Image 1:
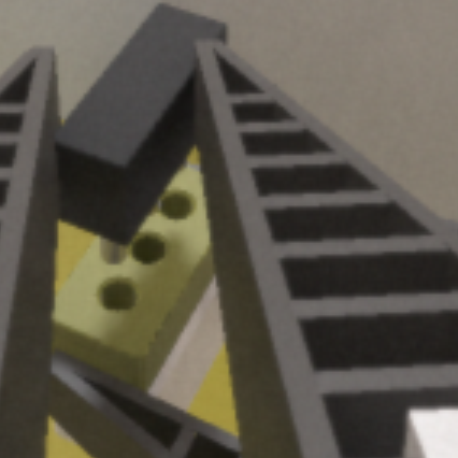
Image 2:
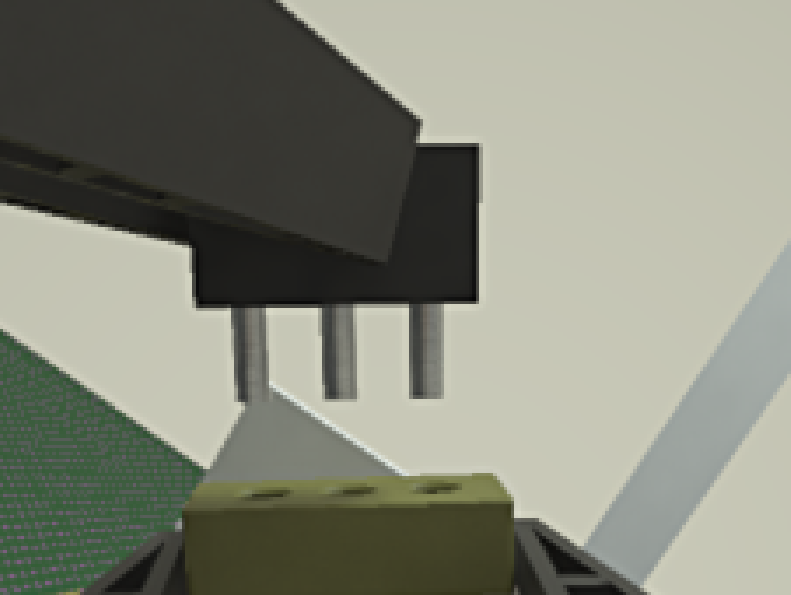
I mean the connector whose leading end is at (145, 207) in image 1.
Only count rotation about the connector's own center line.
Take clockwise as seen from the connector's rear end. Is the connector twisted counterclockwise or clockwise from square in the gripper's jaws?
Clockwise
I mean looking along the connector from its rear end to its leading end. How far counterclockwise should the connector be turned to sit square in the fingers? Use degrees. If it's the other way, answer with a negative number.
30
